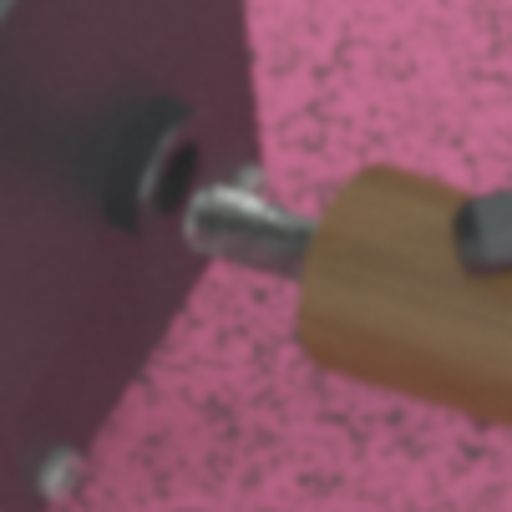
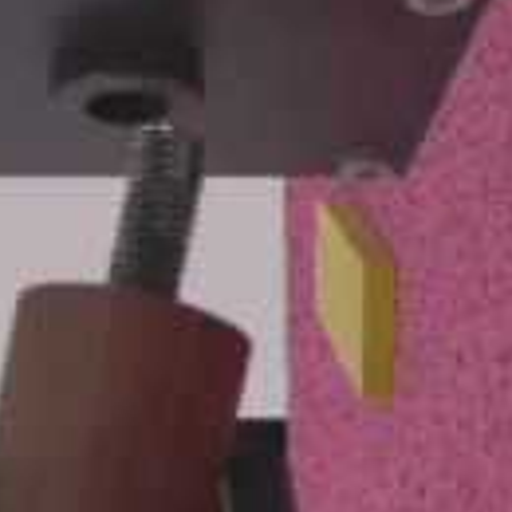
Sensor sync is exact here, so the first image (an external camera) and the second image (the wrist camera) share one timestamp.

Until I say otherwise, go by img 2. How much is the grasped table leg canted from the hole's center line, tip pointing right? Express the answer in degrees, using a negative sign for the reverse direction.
12.3

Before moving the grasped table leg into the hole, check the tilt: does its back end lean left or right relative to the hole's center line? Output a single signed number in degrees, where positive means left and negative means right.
12.3

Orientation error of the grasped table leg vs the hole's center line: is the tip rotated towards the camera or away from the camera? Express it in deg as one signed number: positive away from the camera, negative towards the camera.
-0.2

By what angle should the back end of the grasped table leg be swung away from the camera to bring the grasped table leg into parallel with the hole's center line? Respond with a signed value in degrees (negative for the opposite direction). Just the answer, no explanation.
-0.2
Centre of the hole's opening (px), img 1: [178, 178]
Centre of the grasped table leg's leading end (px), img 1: [204, 218]
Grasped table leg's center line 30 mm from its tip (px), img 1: [434, 292]
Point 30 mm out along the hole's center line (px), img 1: [417, 285]
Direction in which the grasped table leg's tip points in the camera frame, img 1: [-0.87, -0.32, 0.37]
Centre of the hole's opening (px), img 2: [126, 108]
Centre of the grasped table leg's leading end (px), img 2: [175, 138]
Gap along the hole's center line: 3.2 mm
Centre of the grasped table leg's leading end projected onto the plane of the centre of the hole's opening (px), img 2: [174, 109]
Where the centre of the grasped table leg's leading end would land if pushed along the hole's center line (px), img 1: [180, 207]

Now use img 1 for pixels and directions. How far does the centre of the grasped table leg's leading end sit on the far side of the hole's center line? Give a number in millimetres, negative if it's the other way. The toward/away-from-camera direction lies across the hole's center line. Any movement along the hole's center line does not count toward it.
4.1

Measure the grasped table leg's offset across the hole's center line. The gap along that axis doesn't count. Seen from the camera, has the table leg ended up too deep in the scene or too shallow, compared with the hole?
Too deep
